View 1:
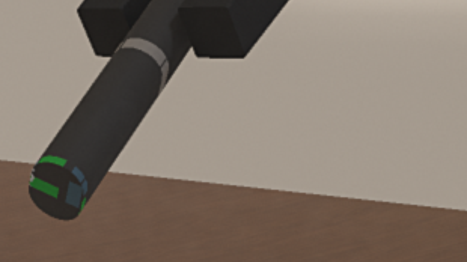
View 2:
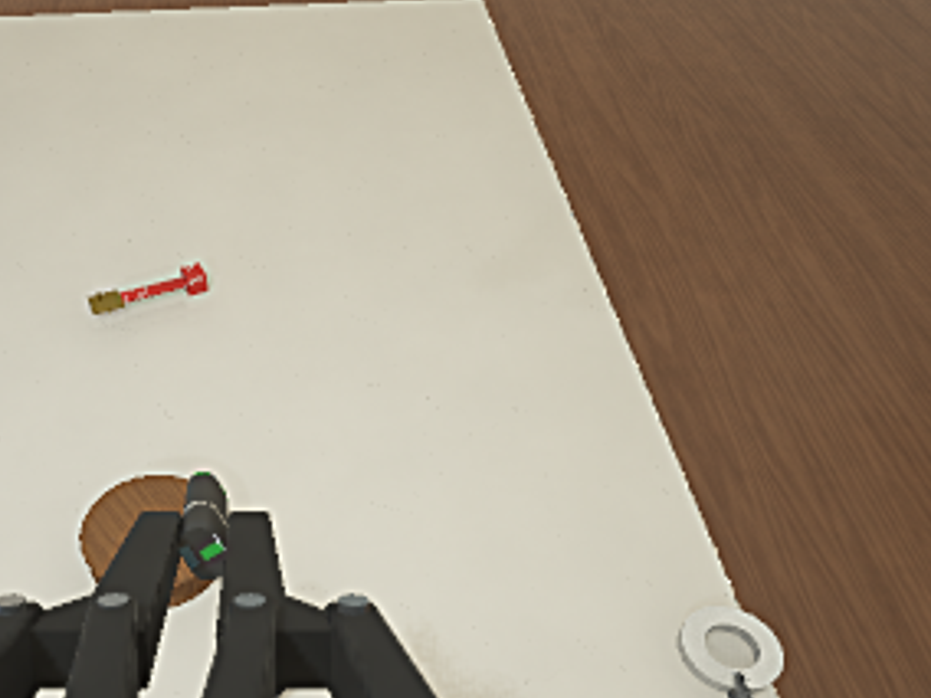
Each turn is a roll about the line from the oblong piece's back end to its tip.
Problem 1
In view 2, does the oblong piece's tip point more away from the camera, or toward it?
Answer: Away
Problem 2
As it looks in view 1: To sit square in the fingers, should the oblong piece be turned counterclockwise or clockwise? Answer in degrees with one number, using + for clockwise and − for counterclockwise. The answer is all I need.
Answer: -30
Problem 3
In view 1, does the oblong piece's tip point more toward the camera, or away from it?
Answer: Toward
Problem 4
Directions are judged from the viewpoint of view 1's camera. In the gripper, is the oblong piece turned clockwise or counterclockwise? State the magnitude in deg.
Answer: 30° clockwise
